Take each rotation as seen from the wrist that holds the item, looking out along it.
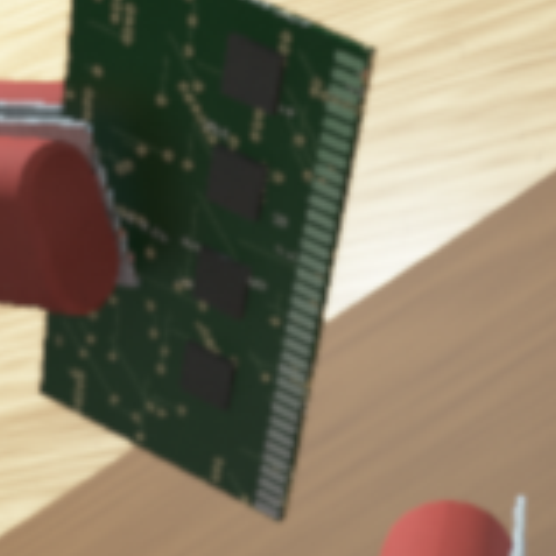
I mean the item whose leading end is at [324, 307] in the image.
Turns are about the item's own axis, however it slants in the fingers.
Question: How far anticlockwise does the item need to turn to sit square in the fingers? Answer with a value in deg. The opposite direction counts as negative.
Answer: -7

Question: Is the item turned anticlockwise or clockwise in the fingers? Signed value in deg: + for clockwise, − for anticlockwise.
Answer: -7
